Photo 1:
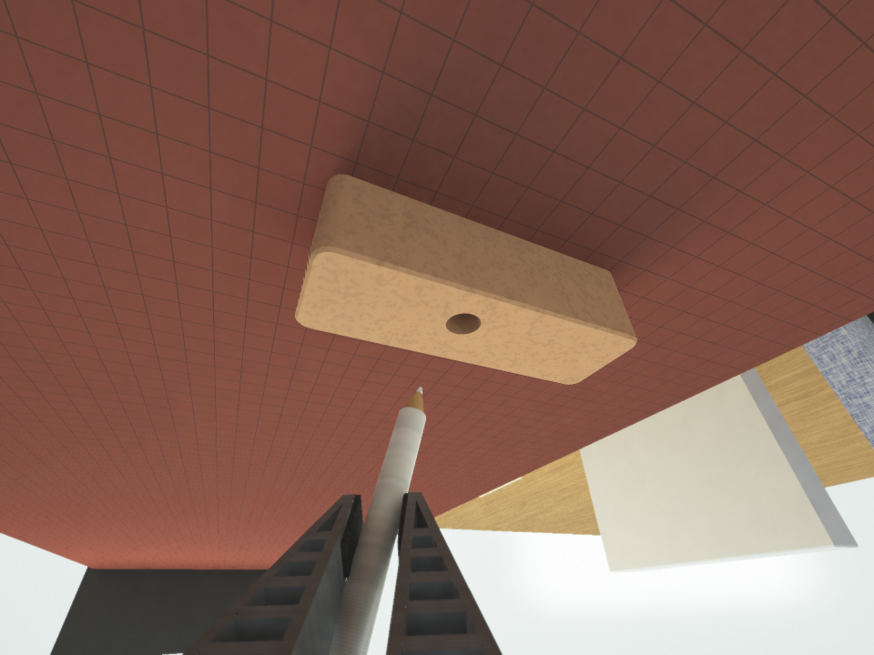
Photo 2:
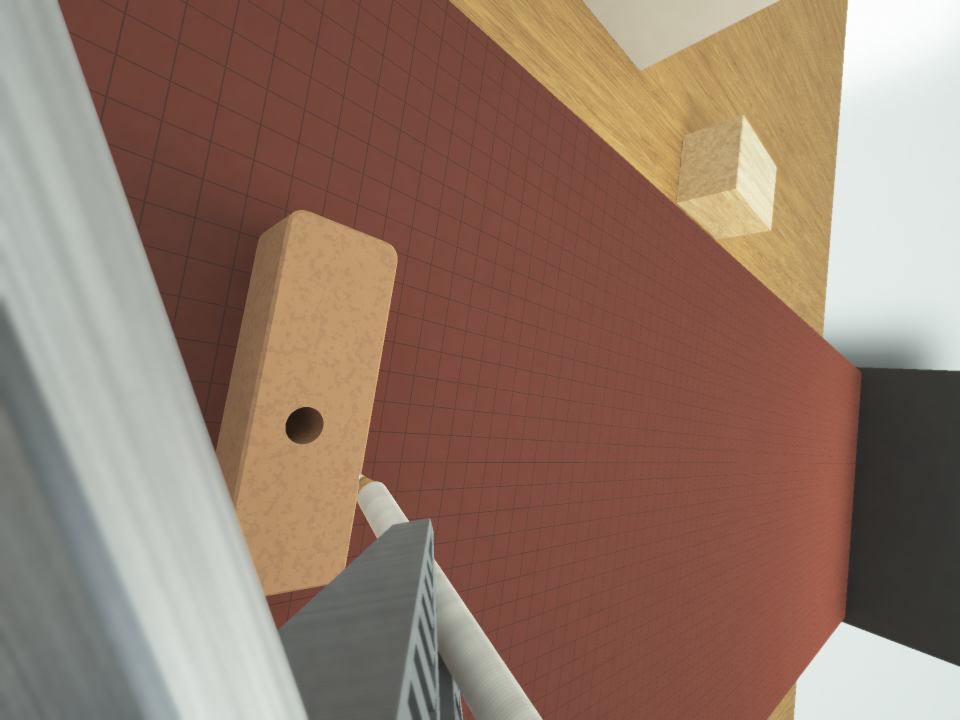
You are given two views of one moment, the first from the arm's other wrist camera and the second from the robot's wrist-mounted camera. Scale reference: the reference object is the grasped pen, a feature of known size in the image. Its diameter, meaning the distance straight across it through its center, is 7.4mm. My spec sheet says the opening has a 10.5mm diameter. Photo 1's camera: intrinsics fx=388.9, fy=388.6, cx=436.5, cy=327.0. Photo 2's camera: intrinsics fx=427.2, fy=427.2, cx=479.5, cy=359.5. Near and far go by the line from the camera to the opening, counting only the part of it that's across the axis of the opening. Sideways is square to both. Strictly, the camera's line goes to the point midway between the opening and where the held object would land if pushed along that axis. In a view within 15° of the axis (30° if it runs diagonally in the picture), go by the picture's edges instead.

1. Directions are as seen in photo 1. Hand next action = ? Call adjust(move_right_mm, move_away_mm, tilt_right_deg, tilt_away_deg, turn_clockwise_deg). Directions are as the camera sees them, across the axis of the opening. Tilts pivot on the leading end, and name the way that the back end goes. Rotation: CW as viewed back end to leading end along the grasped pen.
adjust(13.2, -4.4, 12, 12, 0)
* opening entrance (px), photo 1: (463, 324)
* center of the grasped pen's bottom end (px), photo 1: (420, 387)
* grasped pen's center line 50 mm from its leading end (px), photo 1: (362, 594)
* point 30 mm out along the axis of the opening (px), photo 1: (471, 419)
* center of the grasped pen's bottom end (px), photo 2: (360, 475)
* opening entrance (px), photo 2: (305, 425)
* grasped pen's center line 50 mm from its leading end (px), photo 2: (450, 624)
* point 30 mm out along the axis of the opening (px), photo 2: (351, 444)
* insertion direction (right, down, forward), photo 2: [-0.66, -0.03, 0.75]
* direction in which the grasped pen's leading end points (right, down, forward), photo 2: [-0.53, -0.29, 0.80]
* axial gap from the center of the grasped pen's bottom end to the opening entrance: 18 mm
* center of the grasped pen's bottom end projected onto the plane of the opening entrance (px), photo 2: (332, 461)
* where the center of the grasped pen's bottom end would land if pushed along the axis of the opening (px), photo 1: (420, 334)
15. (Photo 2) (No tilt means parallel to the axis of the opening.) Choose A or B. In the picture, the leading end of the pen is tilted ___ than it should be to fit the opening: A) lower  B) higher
B
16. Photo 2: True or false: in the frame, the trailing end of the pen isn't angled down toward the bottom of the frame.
False
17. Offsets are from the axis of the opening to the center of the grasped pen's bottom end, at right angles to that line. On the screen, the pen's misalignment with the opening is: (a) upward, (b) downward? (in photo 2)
(b) downward
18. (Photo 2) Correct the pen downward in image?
No
